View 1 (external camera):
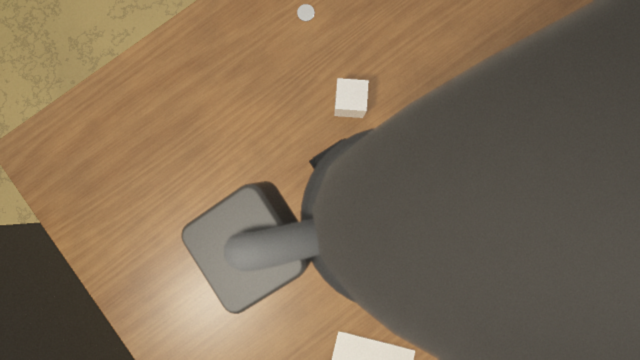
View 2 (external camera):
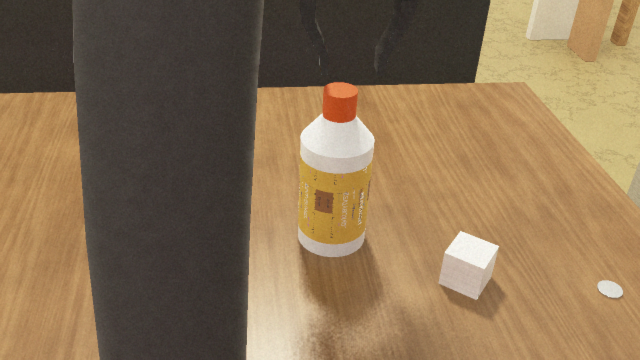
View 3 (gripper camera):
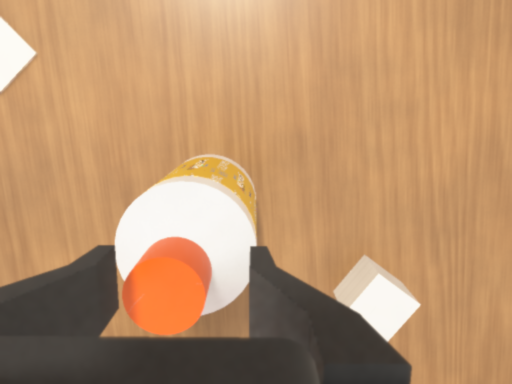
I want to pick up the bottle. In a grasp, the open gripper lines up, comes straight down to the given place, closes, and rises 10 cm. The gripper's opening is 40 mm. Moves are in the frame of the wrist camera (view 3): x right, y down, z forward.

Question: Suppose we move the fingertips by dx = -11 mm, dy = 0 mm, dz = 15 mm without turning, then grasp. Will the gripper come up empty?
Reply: No.

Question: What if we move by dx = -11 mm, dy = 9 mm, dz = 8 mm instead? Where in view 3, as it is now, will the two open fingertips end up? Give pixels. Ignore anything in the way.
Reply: (89, 301) and (214, 302)

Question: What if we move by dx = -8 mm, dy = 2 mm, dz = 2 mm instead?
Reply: (93, 281) and (223, 282)

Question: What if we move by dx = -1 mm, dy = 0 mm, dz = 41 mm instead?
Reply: (149, 256) and (249, 257)

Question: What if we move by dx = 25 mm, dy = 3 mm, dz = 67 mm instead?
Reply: (220, 253) and (306, 254)
